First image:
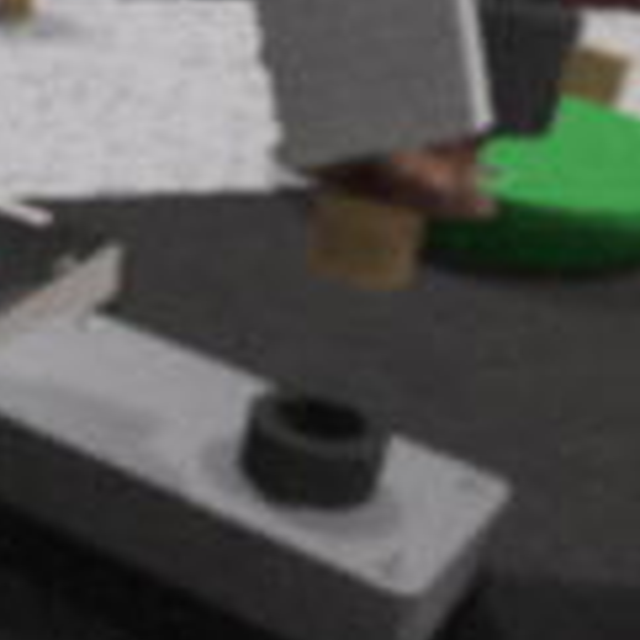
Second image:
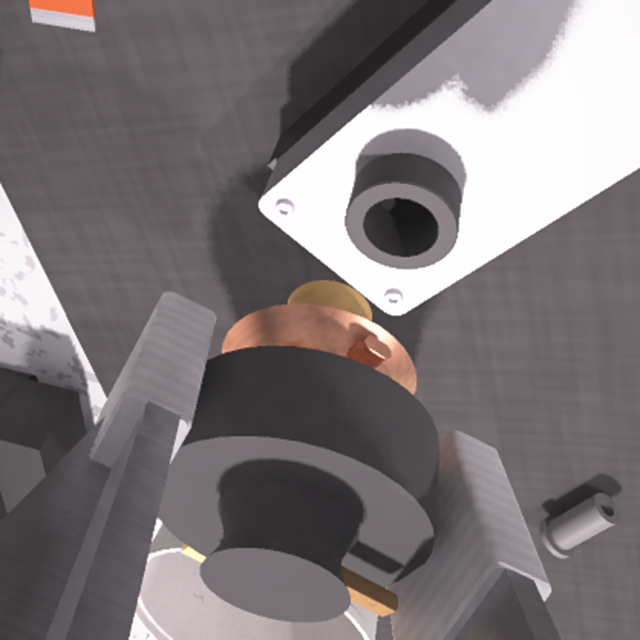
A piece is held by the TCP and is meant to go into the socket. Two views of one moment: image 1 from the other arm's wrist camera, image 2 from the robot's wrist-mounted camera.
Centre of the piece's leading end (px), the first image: (354, 269)
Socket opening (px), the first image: (320, 418)
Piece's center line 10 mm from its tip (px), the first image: (372, 203)
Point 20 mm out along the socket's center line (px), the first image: (347, 307)
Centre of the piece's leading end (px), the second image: (330, 308)
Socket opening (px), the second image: (400, 228)
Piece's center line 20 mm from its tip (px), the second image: (311, 400)
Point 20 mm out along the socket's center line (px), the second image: (387, 293)
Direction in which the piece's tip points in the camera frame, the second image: [0.18, -0.63, 0.76]
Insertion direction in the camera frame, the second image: [0.22, -0.58, 0.78]
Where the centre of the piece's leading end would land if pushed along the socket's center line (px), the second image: (357, 208)
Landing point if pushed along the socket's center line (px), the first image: (312, 445)
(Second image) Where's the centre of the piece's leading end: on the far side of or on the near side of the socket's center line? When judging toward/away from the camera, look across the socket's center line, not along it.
Near side
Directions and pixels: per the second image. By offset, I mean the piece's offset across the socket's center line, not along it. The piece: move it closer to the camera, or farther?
Farther
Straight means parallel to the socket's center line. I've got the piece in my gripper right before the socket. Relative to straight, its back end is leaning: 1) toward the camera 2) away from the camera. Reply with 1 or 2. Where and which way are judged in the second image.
2
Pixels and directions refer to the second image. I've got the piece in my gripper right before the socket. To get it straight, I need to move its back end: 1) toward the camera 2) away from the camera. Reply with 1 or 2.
1
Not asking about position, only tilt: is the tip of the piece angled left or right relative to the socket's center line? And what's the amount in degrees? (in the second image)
3° left
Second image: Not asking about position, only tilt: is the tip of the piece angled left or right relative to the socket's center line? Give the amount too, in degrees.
3° left
